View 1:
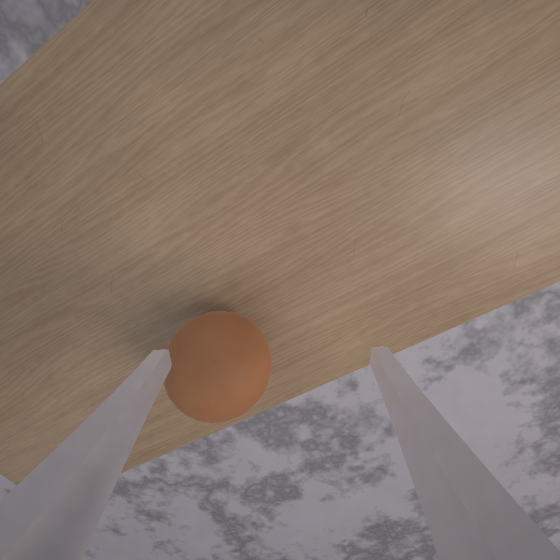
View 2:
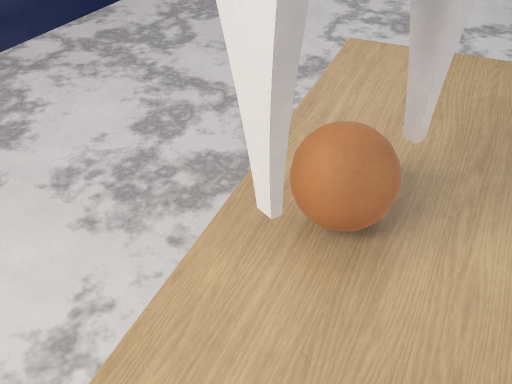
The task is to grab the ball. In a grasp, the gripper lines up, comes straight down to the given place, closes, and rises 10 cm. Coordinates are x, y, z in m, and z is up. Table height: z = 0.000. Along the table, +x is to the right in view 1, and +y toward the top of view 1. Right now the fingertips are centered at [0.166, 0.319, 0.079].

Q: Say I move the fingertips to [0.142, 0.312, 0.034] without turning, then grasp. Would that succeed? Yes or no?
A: No
